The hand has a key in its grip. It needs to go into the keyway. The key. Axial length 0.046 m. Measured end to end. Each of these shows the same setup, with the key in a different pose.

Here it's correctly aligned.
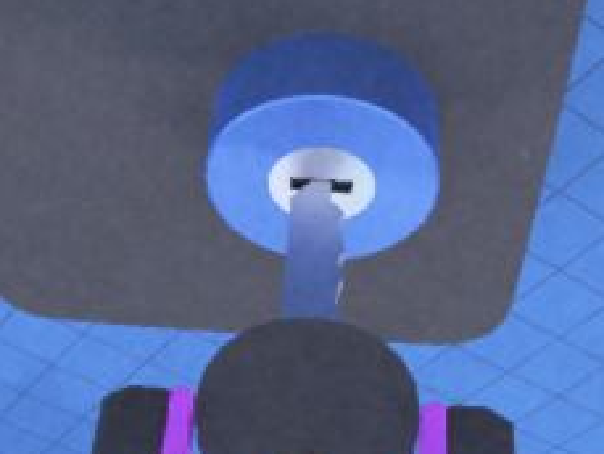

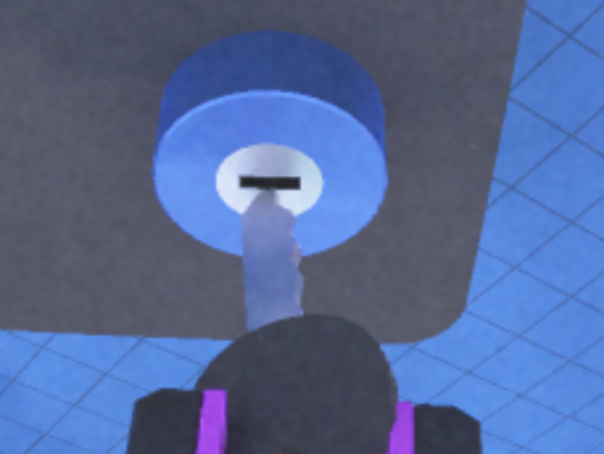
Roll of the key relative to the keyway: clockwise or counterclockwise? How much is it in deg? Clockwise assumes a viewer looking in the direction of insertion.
Counterclockwise, 24 deg
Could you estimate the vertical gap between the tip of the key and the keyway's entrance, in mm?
0.3 mm

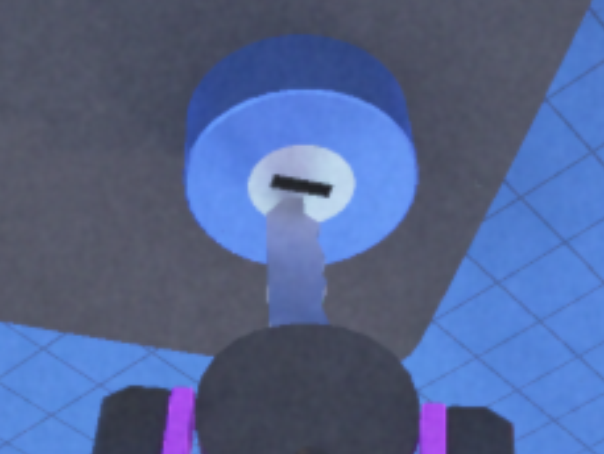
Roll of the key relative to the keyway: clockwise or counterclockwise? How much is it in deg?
Counterclockwise, 14 deg
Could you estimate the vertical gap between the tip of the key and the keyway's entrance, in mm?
0.2 mm

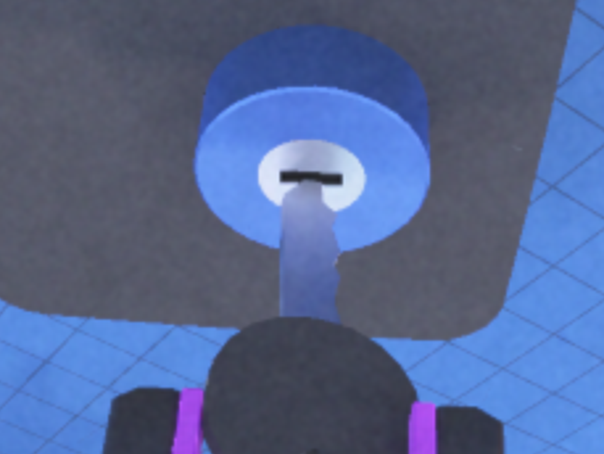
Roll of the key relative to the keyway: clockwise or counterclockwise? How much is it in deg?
Clockwise, 14 deg
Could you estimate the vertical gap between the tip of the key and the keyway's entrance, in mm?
0.2 mm

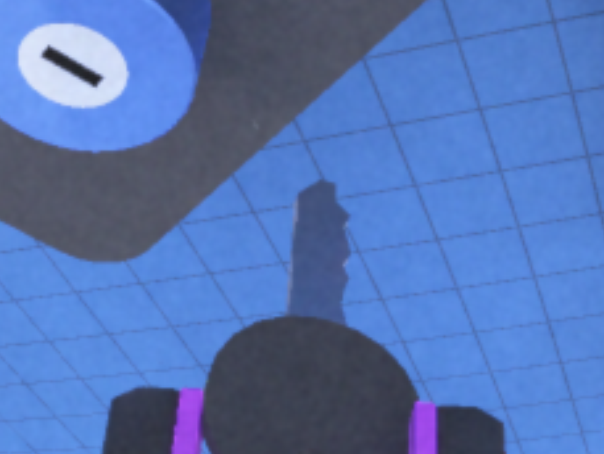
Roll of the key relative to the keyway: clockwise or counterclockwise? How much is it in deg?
Counterclockwise, 22 deg
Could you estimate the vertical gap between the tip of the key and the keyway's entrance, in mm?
0.2 mm

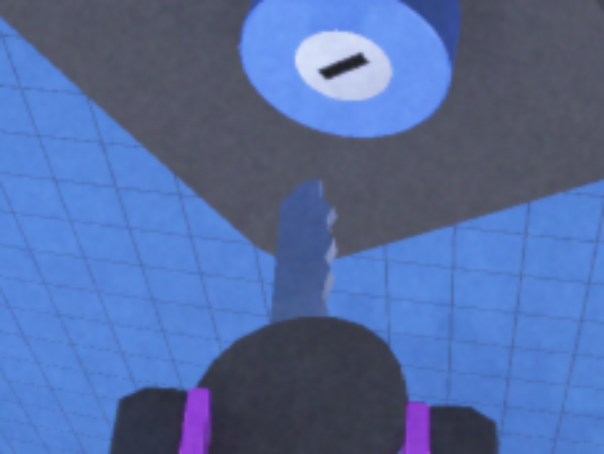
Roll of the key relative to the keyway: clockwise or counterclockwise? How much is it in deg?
Clockwise, 22 deg
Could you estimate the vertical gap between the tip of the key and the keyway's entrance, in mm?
21.2 mm

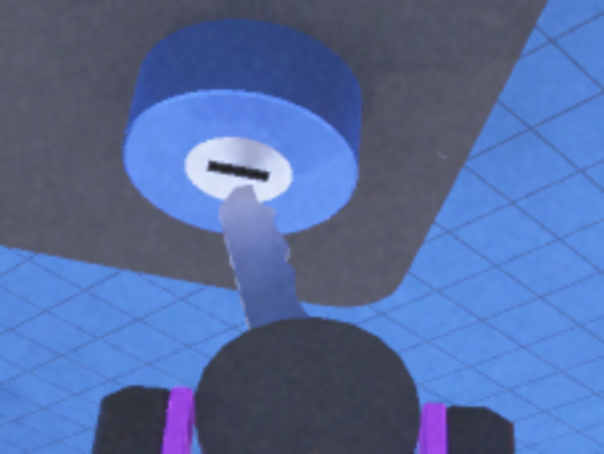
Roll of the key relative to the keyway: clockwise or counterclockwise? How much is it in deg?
Counterclockwise, 10 deg
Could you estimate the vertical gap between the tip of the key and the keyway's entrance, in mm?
1.7 mm
